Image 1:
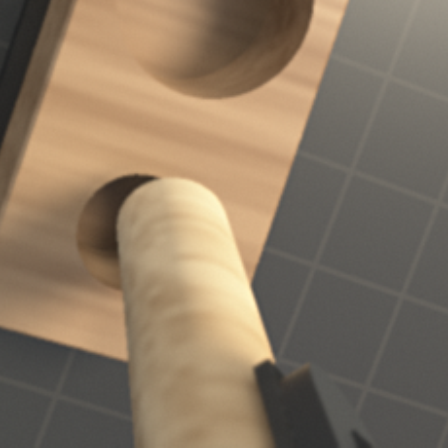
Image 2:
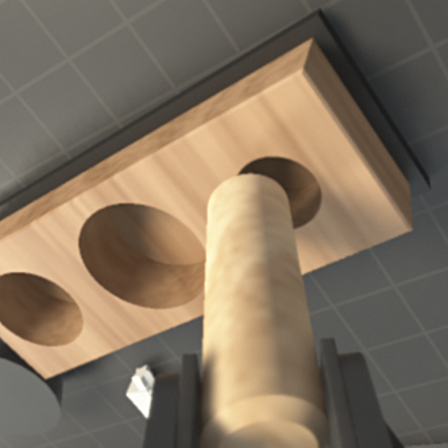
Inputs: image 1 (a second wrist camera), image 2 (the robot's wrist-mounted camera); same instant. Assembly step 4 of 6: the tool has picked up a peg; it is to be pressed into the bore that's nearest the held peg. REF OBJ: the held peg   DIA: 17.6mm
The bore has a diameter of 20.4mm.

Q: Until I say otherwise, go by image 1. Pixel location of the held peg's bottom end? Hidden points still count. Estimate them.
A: [170, 221]
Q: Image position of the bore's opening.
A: [135, 233]
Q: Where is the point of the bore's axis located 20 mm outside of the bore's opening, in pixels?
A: [172, 287]
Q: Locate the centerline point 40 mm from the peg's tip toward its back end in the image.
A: [208, 408]
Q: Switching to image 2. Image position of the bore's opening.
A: [277, 194]
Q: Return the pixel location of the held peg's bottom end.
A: [248, 203]
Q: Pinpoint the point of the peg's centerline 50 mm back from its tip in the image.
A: [263, 410]
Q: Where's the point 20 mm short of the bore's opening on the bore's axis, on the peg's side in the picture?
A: [260, 254]
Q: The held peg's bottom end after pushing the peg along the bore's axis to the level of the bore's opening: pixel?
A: [252, 192]
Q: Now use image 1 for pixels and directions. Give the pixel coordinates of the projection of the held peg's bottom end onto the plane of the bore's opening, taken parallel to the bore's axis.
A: [163, 211]
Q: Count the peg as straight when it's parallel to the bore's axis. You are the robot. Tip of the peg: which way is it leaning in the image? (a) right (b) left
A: a
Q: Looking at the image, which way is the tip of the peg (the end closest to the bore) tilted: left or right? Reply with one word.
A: right
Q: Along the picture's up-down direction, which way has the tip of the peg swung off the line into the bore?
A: Upward
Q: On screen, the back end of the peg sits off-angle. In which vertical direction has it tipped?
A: Down
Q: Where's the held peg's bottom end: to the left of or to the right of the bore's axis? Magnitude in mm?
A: Right, 4.7 mm
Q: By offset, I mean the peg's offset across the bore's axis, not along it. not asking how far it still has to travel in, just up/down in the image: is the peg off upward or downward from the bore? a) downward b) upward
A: b
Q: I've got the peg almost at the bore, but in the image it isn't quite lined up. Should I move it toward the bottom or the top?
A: bottom
